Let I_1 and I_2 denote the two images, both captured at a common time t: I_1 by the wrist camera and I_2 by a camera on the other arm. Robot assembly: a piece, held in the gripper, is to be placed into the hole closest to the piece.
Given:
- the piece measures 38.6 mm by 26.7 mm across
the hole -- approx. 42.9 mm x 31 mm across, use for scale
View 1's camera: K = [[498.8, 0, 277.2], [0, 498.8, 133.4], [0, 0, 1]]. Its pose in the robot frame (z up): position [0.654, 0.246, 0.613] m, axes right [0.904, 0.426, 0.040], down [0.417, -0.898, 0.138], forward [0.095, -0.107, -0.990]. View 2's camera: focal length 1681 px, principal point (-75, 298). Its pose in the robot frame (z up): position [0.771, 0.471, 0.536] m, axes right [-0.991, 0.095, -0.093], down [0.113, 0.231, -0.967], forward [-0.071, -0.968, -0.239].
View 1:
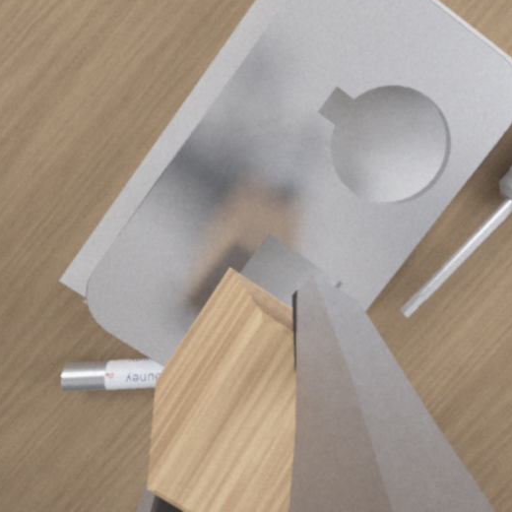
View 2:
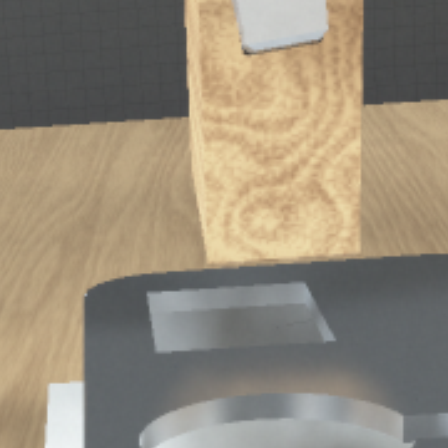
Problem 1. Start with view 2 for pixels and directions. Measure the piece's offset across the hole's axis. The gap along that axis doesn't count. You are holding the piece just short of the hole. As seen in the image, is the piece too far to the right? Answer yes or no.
Yes
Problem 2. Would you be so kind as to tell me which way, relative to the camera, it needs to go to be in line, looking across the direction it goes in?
Toward the camera
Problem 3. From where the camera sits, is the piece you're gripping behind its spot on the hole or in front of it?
Behind
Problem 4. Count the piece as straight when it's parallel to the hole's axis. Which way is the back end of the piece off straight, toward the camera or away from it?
Toward the camera, by 16.5°.
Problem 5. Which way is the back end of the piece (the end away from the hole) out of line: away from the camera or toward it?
Toward it
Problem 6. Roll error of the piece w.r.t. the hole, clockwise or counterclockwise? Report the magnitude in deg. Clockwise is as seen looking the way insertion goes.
0.0°
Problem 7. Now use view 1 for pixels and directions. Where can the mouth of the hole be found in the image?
(269, 307)
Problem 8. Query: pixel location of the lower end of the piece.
(229, 344)
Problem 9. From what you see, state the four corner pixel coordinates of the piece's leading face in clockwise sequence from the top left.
(230, 272), (293, 313), (228, 418), (161, 377)
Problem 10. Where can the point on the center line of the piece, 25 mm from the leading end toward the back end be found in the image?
(240, 374)
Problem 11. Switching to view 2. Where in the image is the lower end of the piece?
(270, 213)
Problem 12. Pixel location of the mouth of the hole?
(234, 315)
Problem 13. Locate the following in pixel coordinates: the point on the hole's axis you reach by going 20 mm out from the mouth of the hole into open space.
(229, 210)
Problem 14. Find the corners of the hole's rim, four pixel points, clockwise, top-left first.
(146, 292), (304, 282), (336, 340), (156, 352)
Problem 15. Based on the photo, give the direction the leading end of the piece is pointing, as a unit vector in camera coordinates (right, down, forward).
[0.12, 0.86, 0.50]
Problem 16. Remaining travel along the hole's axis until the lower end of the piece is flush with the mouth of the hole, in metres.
0.0168 m
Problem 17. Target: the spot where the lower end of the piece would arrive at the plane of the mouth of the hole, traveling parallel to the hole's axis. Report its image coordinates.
(274, 298)
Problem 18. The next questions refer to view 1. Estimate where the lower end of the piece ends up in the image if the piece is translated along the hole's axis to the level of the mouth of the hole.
(232, 317)
